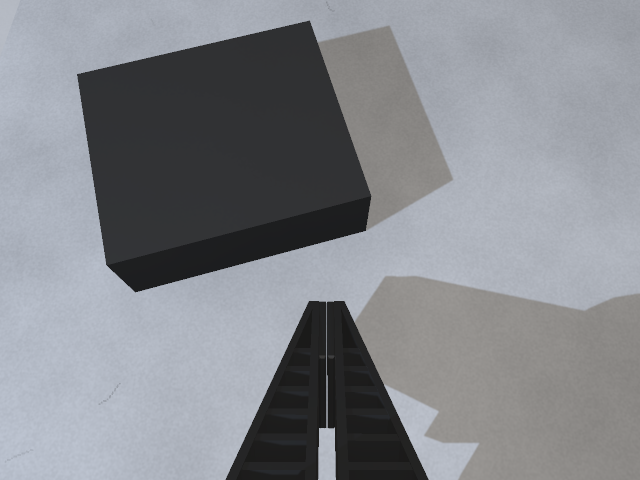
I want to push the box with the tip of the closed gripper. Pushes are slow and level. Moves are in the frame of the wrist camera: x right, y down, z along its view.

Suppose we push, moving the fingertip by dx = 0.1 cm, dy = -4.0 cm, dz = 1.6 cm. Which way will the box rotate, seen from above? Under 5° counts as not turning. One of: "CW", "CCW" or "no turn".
CCW

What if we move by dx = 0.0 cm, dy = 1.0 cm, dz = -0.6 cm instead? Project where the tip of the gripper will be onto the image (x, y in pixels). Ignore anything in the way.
(327, 382)
